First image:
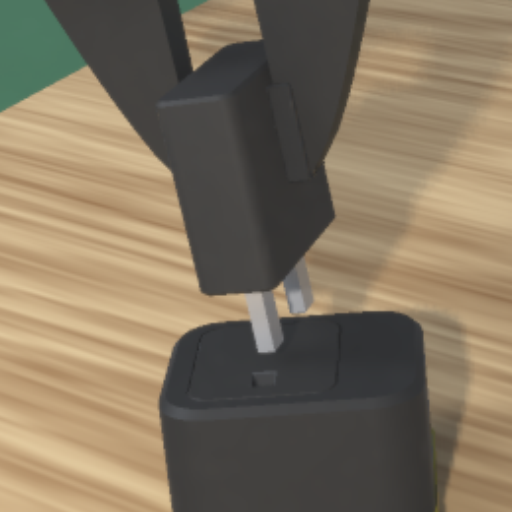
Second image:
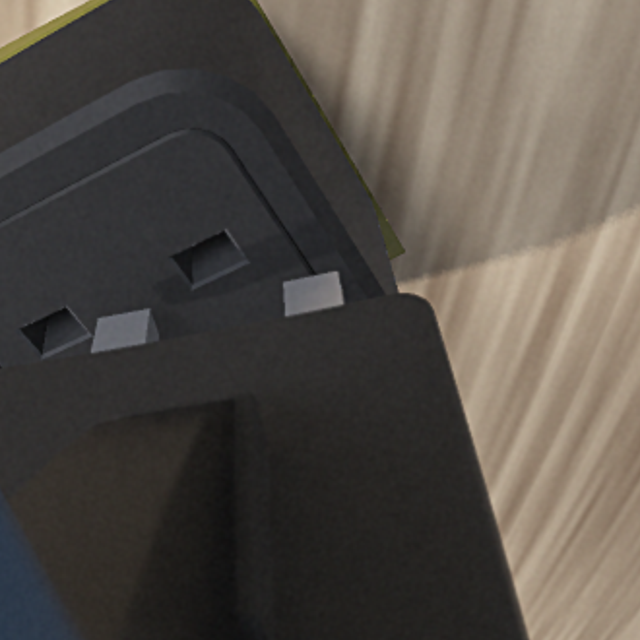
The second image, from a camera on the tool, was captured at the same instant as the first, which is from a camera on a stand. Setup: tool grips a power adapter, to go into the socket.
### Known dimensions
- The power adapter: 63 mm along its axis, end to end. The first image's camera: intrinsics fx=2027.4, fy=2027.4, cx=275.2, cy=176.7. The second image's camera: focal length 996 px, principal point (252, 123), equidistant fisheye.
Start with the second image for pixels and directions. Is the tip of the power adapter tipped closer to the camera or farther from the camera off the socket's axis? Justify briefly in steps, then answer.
Tip at (220, 307)
10 mm back along its center line: (218, 358)
If it were straight, that would be at (223, 365)
The difference has a component of 6.9 px closer to the camera
At about 6.86 px/mm, that's 6.9 / 6.86 = 1.0 mm
Its rear end leans asin(1.0 / 10) = 6° that way, so its tip points farther from the camera
Final answer: Farther
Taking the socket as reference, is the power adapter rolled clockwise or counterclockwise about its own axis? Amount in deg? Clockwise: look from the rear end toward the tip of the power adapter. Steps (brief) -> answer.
Across its tip, its midline runs from (103, 329) to (340, 283)
Matched to the socket, that would run from (118, 355) to (329, 255)
So it's rolled about 16° clockwise
Final answer: Clockwise, 16 deg
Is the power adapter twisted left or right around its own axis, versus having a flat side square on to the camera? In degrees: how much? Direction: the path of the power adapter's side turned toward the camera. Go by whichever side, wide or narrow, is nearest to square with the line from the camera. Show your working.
Across its tip, its midline runs from (103, 329) to (340, 283)
Square to the camera, that would run from (98, 302) to (342, 311)
So it's rolled about 16° left
Final answer: Left, 16 deg
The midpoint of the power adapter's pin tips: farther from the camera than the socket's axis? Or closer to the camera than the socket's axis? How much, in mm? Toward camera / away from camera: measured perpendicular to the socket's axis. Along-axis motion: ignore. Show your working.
The second image: tip at (220, 307), socket at (128, 298)
The first image: tip at (287, 328), socket at (266, 359)
Let g be the gap along the axis, d the offset away from the second image's camera, and s the offset to the right in the second image
s ≈ 10.8 mm
In the second image it looks 0.3 mm out along the axis: 0.62 g + 0.78 d - 0.06 s = 0.3
In the first image it looks 6.5 mm out along the axis: 0.92 g - 0.24 d + 0.31 s = 6.5
Solving: g = 3.1 mm, d = -1.2 mm
Final answer: Closer, 1.2 mm
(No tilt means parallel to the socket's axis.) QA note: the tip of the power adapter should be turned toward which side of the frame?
Left
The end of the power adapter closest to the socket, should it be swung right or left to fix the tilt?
It should be swung left.
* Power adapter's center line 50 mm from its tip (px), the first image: (240, 123)
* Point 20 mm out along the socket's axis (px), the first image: (257, 276)
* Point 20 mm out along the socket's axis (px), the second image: (120, 418)
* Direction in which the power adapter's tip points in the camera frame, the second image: [-0.01, -0.38, 0.92]
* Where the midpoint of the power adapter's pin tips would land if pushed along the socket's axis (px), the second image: (219, 291)
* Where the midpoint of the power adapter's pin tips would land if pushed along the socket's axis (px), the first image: (288, 340)
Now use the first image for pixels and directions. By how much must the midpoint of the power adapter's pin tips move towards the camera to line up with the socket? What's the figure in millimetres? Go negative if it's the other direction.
9.3
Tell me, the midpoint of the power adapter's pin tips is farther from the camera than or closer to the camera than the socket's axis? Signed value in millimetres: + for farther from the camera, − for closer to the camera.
9.3
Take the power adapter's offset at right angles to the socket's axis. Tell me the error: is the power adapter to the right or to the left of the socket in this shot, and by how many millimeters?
To the right, 5.6 millimeters
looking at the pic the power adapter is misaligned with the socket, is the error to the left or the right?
to the right
